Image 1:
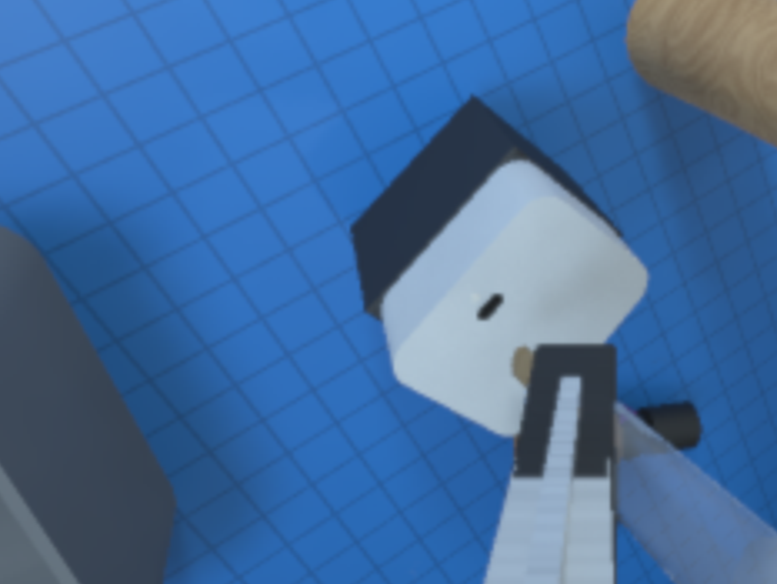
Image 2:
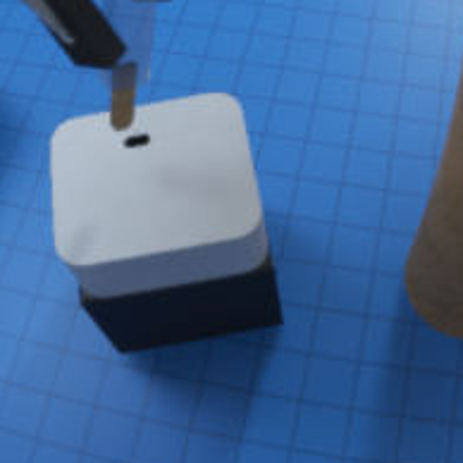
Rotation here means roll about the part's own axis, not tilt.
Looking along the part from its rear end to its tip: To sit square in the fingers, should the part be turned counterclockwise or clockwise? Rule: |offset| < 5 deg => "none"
Counterclockwise
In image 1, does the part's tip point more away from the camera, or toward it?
Away
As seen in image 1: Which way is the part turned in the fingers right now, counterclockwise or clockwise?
Clockwise
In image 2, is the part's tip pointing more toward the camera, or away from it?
Away
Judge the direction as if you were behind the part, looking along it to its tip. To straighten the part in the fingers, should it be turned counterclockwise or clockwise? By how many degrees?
Counterclockwise, 31 deg
